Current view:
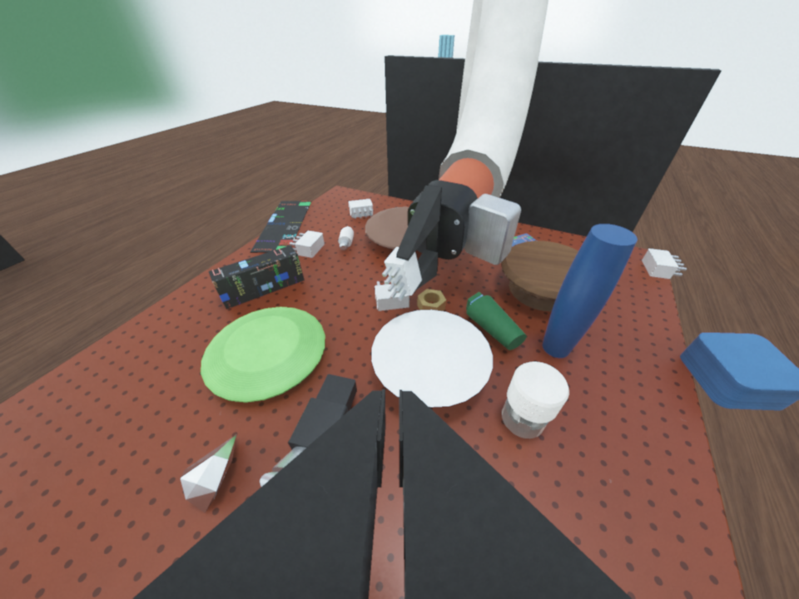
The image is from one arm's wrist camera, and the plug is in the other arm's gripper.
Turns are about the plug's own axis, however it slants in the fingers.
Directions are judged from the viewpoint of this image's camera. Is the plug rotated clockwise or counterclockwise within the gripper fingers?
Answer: counterclockwise
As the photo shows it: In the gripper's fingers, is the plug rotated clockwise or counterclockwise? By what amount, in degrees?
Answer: 11.5° counterclockwise
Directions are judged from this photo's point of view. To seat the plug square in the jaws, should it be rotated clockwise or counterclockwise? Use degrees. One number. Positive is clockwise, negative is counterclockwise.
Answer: 11.5
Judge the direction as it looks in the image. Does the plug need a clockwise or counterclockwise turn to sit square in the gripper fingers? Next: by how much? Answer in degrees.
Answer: 11.5° clockwise
